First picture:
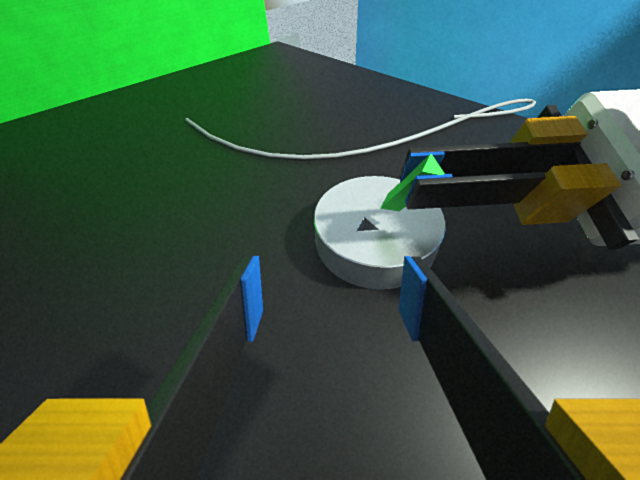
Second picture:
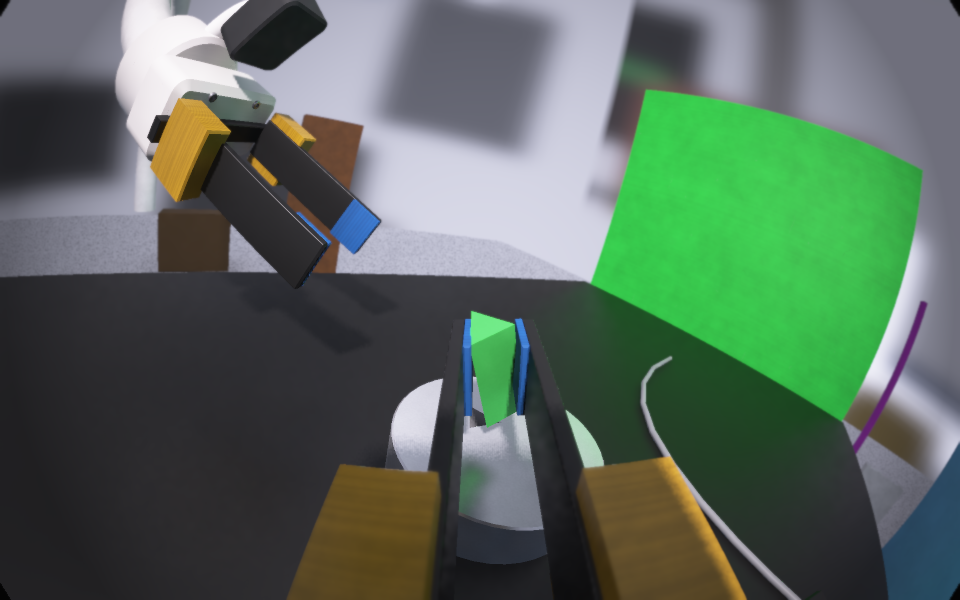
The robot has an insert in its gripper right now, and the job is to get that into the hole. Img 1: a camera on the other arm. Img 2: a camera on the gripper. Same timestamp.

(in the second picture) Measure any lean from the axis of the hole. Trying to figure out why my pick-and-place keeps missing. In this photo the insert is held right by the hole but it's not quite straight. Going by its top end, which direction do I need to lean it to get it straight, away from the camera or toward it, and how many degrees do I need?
Away from the camera, 25°

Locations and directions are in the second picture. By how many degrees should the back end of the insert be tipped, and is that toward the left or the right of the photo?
16°, toward the right.

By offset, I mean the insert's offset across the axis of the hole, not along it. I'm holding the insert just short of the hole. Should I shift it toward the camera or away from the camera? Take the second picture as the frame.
I should shift it away from the camera.

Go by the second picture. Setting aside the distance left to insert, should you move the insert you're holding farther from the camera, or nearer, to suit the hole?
Farther

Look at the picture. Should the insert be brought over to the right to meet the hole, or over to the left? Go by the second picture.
left
